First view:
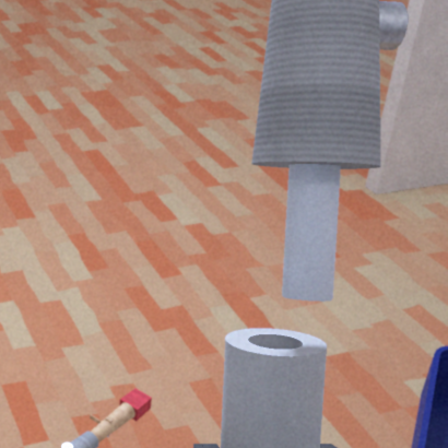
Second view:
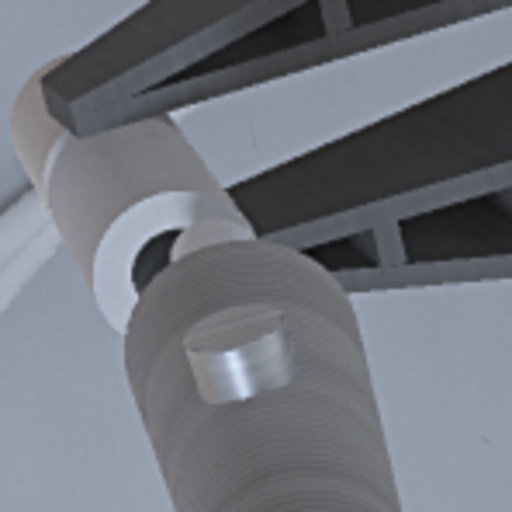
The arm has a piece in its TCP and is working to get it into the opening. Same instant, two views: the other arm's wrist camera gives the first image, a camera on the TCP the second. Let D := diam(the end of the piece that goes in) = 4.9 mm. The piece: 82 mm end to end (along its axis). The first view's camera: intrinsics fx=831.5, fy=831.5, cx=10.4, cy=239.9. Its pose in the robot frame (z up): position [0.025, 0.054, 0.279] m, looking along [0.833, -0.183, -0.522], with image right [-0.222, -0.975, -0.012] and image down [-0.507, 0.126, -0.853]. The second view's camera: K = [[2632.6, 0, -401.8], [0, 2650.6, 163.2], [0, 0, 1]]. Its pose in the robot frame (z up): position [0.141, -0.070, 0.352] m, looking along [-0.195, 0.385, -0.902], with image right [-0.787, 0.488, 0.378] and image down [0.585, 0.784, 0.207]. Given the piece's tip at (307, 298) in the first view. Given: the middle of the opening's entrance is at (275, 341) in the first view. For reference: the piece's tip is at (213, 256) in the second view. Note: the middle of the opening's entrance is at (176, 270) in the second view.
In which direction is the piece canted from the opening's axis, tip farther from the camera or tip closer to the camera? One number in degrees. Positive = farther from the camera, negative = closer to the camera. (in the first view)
-8
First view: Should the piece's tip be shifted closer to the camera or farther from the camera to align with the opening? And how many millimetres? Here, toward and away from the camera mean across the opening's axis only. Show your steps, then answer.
The first view: tip at (307, 298), opening at (275, 341)
The second view: tip at (213, 256), opening at (176, 270)
Let g be the gap along the axis, d the offset away from the first view's camera, and s the offset to the right in the first view
s ≈ 2.9 mm
In the first view it looks 4.6 mm out along the axis: 0.96 g + 0.28 d = 4.6
In the second view it looks 2.2 mm across the axis (right is positive): -0.82 d + 0.57 s = 2.2
Solving: g = 5.0 mm, d = -0.7 mm
Answer: 0.7 mm farther
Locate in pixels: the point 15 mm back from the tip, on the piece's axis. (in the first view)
(315, 151)
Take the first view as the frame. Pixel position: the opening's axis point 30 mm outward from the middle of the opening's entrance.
(291, 49)
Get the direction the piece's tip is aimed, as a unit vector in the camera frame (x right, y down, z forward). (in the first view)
[-0.04, 1.00, 0.04]
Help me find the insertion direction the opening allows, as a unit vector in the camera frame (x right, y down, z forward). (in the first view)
[0.00, 0.99, 0.17]
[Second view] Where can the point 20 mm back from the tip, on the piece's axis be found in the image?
(256, 399)
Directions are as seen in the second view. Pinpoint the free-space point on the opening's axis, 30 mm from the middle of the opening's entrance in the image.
(318, 495)
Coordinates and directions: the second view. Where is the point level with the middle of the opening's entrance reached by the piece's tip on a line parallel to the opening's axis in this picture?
(192, 226)
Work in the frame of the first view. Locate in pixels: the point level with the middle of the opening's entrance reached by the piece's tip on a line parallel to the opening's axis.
(304, 346)
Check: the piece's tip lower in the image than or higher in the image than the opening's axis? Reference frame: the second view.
higher
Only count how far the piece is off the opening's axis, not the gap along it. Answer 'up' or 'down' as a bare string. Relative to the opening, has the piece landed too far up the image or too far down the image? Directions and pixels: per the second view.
up
